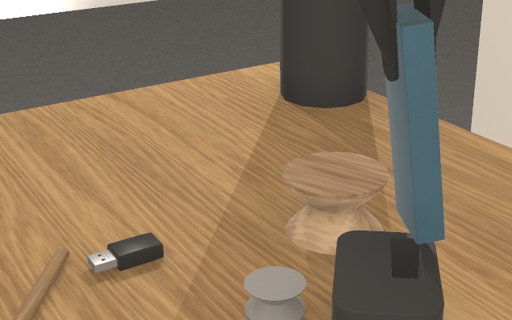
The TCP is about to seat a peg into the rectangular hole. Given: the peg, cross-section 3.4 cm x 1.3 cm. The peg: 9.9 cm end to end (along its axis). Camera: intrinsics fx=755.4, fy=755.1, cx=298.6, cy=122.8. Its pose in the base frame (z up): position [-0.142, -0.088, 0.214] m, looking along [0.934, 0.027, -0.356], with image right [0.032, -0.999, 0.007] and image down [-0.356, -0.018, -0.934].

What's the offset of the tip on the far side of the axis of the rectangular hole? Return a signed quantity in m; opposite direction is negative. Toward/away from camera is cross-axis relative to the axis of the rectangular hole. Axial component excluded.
0.0147

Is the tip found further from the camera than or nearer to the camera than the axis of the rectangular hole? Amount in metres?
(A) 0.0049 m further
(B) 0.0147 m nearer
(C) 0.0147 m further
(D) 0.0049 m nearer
C

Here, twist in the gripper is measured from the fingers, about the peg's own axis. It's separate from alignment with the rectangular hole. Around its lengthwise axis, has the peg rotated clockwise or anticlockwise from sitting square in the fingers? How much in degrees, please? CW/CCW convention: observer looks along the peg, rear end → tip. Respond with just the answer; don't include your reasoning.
Clockwise, 13°

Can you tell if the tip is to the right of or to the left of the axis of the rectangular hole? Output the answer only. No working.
Right

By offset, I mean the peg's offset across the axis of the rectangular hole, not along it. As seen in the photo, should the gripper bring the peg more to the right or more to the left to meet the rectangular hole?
It should bring it more to the left.

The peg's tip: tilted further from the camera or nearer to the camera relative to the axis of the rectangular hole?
Further

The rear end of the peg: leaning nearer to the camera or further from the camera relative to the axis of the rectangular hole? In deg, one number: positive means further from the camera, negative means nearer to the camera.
-3

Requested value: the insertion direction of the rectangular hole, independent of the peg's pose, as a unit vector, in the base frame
[0.00, 0.00, -1.00]

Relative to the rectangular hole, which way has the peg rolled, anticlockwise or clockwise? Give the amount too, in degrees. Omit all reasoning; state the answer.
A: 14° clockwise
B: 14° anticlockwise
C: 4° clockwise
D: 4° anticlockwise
B

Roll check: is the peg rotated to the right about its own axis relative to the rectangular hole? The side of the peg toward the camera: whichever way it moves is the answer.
Yes

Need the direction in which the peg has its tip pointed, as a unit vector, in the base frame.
[0.03, -0.13, -0.99]

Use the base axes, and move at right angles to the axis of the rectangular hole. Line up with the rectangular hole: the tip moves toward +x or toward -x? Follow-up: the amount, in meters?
-x, 0.0138 m

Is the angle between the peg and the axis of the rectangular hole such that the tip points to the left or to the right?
Right

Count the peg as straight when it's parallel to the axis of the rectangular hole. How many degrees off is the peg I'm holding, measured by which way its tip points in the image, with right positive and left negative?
7°

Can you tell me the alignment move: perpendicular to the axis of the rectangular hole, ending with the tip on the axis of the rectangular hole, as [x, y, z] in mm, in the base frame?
[-13.8, 6.9, 0.0]

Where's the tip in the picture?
(419, 223)

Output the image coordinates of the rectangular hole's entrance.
(406, 257)

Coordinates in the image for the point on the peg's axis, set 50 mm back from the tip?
(412, 124)

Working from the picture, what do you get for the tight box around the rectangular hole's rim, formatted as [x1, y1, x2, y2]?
[390, 237, 424, 279]

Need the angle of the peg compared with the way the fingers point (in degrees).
0°

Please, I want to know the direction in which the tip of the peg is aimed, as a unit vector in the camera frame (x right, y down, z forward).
[0.12, 0.92, 0.38]

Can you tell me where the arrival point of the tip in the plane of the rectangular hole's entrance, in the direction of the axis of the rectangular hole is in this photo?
(418, 242)
